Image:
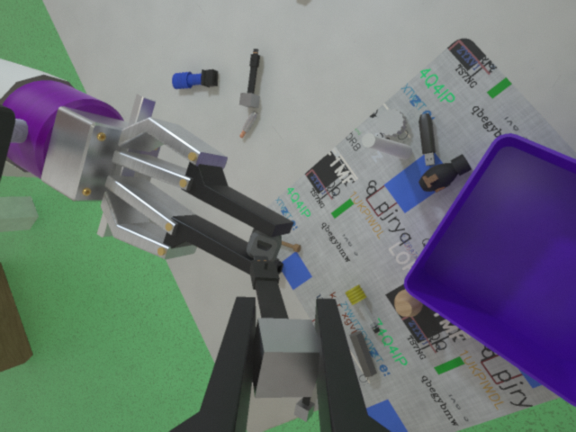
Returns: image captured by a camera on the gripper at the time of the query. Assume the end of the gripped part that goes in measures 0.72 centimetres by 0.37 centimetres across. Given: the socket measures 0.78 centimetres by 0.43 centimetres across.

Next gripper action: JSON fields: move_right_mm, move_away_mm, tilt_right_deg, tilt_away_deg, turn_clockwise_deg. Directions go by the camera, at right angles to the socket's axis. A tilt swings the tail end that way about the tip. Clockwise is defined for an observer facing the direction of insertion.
{"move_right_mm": 0.8, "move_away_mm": -4.1, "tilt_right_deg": -11, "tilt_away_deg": -8, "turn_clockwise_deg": 11}

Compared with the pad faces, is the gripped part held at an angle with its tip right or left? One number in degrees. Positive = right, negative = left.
-11.5
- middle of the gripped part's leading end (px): (260, 259)
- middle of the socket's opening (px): (263, 246)
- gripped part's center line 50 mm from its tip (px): (277, 327)
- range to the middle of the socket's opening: 18.4 cm
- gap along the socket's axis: 8 mm
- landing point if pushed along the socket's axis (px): (260, 253)
